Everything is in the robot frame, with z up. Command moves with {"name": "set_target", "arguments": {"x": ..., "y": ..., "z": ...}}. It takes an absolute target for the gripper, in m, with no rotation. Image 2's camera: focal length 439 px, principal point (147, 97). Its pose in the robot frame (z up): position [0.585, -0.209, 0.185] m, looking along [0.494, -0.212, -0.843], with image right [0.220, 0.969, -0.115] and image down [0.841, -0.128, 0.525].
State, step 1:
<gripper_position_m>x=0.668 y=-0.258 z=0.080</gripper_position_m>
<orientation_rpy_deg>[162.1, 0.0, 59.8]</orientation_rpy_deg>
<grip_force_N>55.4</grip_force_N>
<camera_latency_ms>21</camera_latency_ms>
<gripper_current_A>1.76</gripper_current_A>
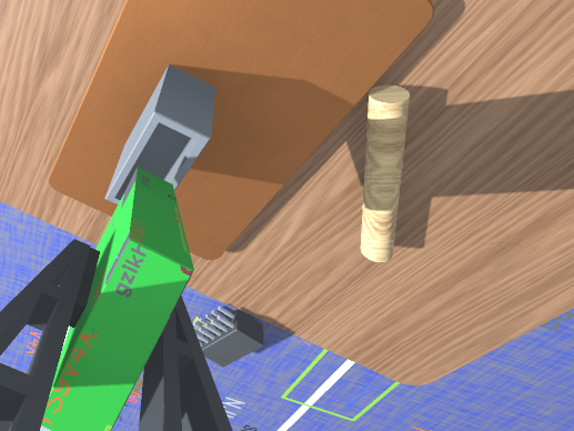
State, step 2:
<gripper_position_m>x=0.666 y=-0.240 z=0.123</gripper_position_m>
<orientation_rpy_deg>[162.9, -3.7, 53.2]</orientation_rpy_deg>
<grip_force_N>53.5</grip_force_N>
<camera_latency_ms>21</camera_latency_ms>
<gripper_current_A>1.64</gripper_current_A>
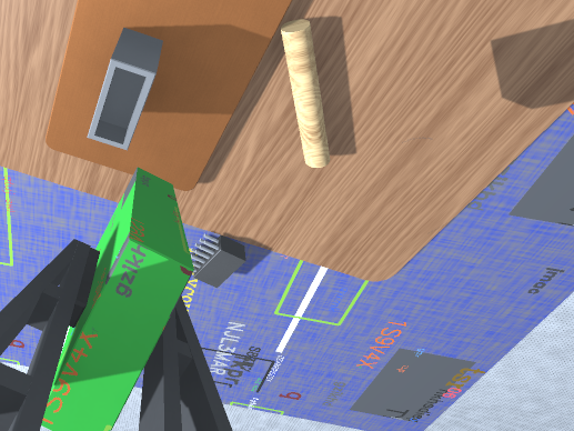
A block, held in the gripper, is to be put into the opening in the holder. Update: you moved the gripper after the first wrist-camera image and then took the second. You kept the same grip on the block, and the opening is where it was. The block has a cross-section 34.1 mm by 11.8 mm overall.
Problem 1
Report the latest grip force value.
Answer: 53.5 N

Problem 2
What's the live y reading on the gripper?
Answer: -0.240 m
